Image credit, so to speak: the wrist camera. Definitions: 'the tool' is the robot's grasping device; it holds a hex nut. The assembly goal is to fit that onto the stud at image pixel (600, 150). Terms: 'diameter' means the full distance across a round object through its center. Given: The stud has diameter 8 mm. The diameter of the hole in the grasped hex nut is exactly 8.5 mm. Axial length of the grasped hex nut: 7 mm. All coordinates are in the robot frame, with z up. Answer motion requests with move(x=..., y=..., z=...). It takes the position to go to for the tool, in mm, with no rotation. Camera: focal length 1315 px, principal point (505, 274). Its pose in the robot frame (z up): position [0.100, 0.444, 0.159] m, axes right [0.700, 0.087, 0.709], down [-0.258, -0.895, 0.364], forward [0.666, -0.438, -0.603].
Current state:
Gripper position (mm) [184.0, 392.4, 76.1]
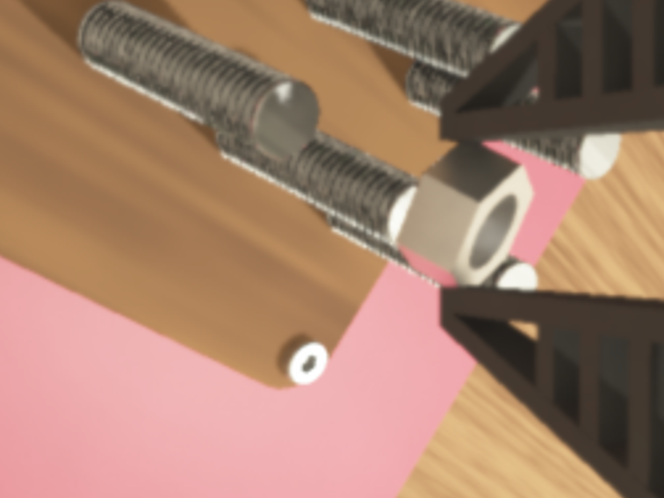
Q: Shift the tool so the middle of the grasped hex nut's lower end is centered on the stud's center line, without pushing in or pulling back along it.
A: move(x=217.3, y=388.7, z=76.1)
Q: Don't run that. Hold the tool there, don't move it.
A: move(x=184.0, y=392.4, z=76.1)
